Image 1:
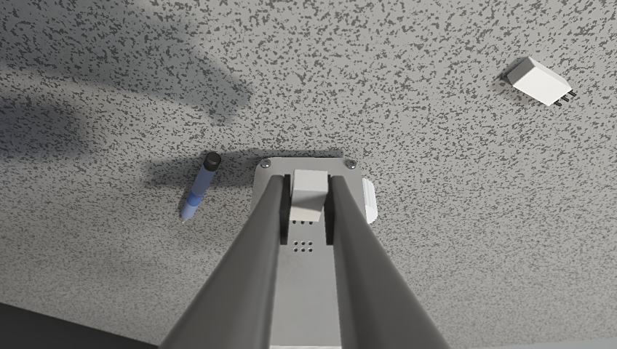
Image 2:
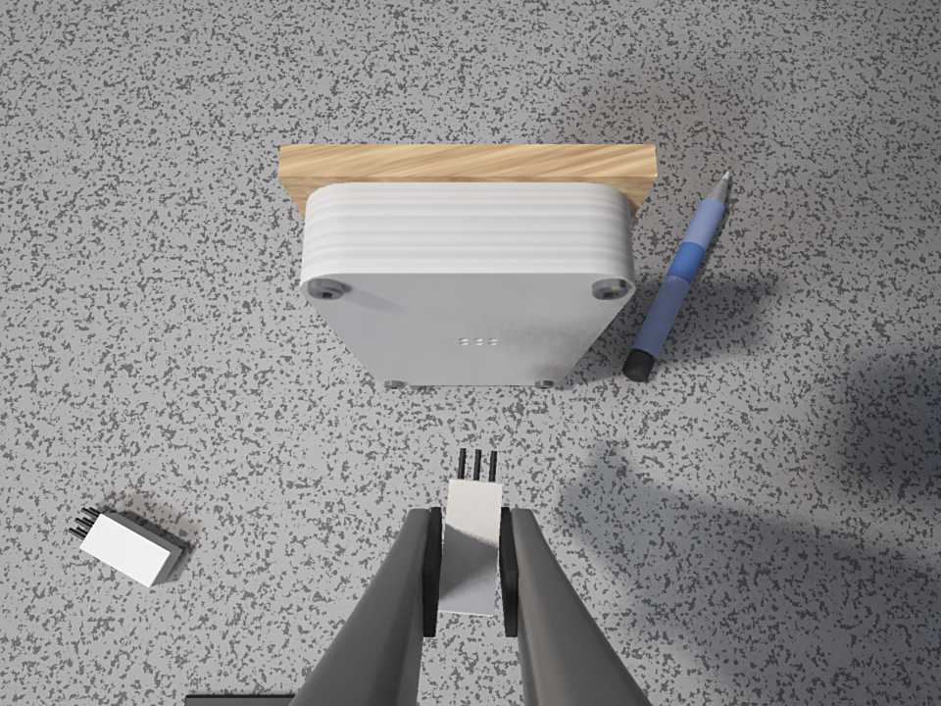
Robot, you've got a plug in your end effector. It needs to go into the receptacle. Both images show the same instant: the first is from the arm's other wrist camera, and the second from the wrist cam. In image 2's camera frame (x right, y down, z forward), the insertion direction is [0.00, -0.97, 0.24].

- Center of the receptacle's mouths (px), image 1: [302, 246]
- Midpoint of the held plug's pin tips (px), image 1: [302, 218]
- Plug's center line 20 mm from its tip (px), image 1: [307, 197]
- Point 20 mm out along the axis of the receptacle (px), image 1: [302, 225]
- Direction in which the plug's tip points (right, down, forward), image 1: [-0.10, 0.51, 0.86]
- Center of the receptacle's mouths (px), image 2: [478, 341]
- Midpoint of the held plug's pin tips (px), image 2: [478, 451]
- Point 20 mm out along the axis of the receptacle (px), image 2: [478, 425]
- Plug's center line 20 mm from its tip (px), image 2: [470, 543]
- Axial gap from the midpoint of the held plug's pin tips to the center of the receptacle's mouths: 26 mm
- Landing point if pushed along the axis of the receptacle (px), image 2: [478, 341]
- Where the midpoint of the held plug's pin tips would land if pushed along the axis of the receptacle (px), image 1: [302, 246]
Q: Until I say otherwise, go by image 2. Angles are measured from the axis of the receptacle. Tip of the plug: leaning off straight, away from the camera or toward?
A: Away
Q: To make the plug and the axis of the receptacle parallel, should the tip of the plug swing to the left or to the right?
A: Left
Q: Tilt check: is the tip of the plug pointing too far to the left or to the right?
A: right
